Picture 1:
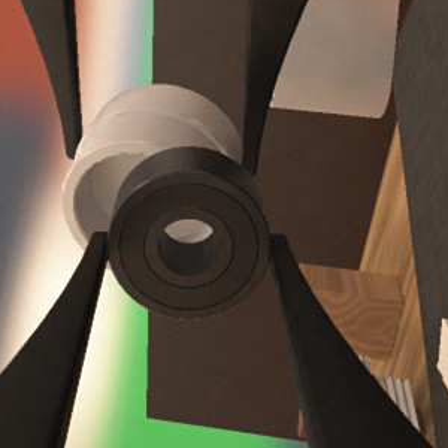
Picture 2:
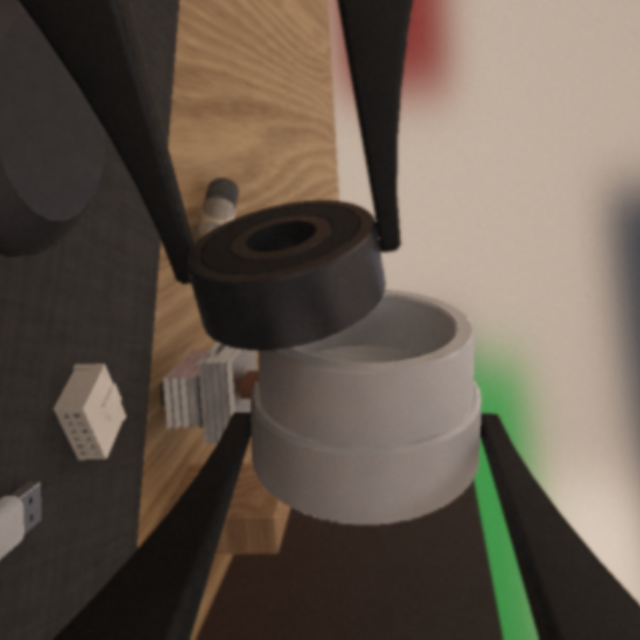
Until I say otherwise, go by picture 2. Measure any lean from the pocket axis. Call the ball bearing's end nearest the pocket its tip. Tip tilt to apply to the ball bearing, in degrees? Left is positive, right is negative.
+10°
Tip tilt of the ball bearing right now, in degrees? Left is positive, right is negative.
-10°
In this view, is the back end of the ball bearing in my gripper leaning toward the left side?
Yes
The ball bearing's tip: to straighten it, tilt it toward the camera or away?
Toward, by 9°.
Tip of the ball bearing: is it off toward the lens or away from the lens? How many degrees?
Away from the lens, 9°
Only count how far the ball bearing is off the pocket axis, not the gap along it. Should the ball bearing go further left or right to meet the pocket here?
right
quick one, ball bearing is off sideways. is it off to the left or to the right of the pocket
to the left
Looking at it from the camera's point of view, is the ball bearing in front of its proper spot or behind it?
front
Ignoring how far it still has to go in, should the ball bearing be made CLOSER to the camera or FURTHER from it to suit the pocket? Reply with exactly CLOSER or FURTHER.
FURTHER
